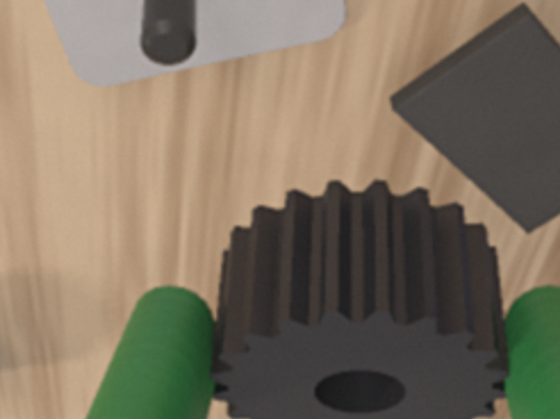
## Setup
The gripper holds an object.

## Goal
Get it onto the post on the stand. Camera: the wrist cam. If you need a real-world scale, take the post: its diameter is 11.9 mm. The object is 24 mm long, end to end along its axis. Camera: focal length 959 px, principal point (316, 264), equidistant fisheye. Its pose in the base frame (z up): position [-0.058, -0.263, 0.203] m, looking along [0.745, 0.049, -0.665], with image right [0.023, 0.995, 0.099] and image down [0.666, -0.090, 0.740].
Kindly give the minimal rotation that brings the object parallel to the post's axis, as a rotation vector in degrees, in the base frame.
[-7, -6, 0]
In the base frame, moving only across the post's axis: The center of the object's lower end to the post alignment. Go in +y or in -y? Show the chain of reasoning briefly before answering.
Move right ≈ -32.3 mm, along [0.01, 1.00, 0.00]
Move away from the camera ≈ -8.6 mm, along [1.00, -0.01, 0.00]
y: -32.3 × 1.0 + -8.6 × -0.01 = -32.2 mm
=> -y
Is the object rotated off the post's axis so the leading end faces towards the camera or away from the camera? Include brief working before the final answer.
Leading end at (360, 269)
20 mm back along its center line: (359, 372)
If it were straight, that would be at (376, 364)
The difference has a component of 7.6 px away from the camera
At about 3.69 px/mm, that's 7.6 / 3.69 = 2.1 mm
Its rear end leans asin(2.1 / 20) = 6° that way, so its leading end points towards the camera
=> towards
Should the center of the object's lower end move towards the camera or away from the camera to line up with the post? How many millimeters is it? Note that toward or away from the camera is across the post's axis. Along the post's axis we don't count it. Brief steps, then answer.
Leading end at (360, 269), post at (168, 48)
Gap along the axis ≈ 57.3 mm
Pushed straight on, it lands at (324, 68)
Its miss has a component of 33.1 px away from the camera
Scale that way ≈ 3.86 px/mm
Offset = 33.1 / 3.86 = 8.6 mm
=> towards, 8.6 mm
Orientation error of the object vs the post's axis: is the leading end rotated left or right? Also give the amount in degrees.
right, 7 deg
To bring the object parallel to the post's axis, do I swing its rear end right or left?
right
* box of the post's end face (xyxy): [149, 33, 186, 63]
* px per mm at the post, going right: 4.8
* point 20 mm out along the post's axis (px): (166, 108)
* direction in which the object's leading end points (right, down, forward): [0.03, -0.81, 0.59]
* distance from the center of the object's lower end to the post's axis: 33.5 mm
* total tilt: 9 deg
